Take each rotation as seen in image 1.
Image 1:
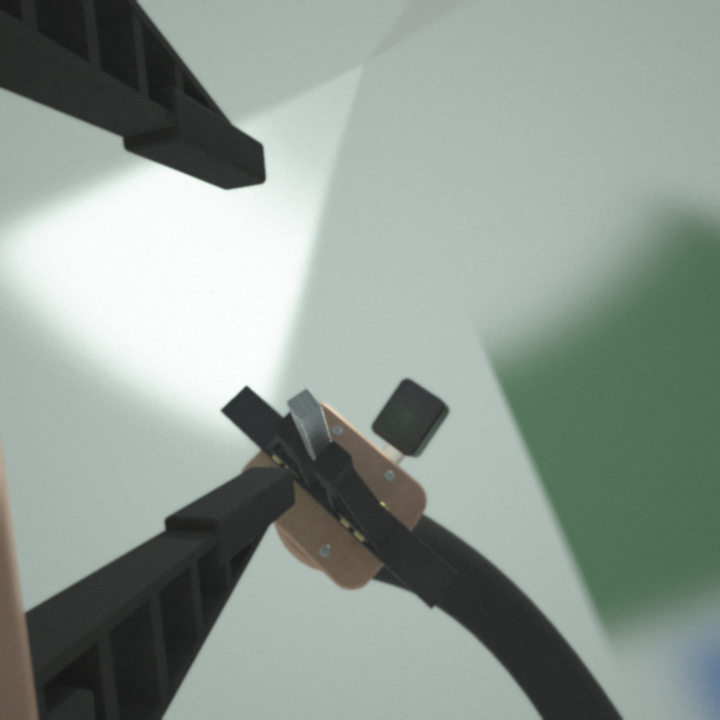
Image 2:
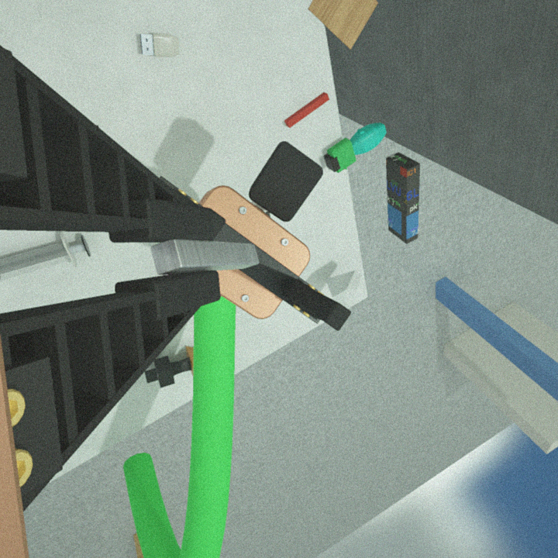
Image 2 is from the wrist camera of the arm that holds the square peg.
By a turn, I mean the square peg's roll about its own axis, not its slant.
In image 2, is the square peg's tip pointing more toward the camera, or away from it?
Away
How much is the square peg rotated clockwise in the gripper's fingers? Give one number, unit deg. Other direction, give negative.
+13
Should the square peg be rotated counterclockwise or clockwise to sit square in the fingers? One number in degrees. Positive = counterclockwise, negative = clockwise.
+13
